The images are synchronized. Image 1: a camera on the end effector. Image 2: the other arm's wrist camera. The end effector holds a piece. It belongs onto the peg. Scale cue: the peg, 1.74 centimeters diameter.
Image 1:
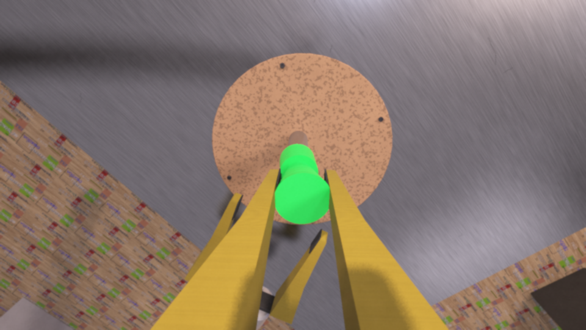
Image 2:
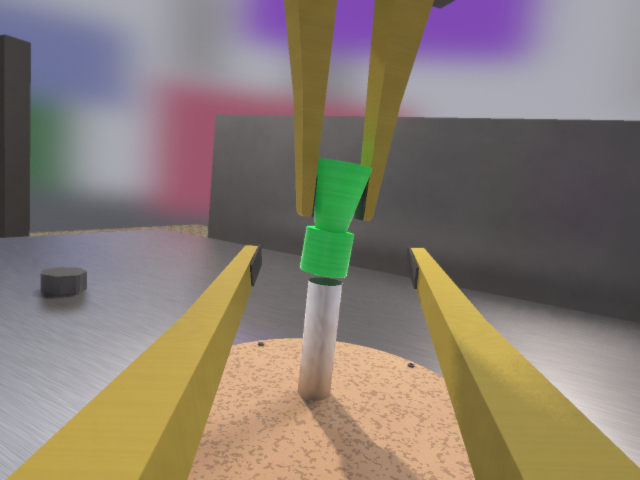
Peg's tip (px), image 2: [325, 281]
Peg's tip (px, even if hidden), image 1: [296, 164]
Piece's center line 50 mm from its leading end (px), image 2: [340, 176]

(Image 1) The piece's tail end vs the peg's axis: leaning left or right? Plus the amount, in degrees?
Right, 4 degrees

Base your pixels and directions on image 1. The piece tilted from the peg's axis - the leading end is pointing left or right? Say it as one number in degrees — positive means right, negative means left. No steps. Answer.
-4
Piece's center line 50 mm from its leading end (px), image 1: [302, 193]

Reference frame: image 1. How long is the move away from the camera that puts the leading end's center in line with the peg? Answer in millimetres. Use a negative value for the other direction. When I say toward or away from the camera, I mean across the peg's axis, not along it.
5.1

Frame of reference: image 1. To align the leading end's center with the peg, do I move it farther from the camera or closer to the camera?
Farther

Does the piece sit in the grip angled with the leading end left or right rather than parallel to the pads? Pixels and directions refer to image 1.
Left
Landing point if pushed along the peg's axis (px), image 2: [322, 279]
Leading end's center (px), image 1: [297, 160]
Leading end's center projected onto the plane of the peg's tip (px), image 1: [297, 158]
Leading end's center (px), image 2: [323, 272]

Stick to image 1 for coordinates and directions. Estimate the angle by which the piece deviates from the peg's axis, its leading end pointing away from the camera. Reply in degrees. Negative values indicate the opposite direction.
0
